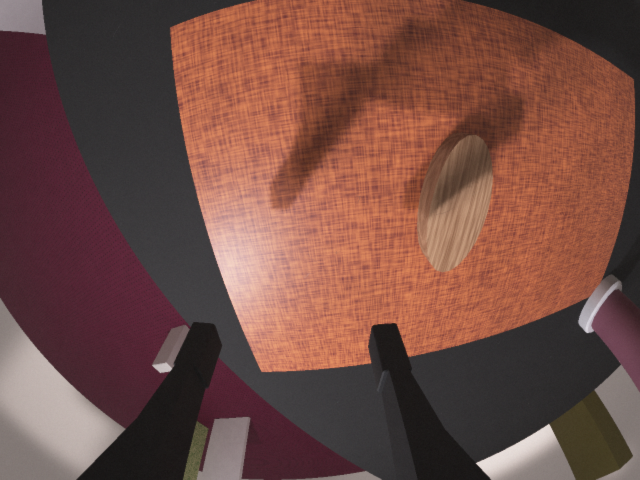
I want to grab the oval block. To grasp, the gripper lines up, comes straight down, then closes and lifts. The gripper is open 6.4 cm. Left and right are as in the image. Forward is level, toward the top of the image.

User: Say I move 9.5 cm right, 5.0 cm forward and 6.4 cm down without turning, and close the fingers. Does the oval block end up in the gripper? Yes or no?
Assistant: Yes
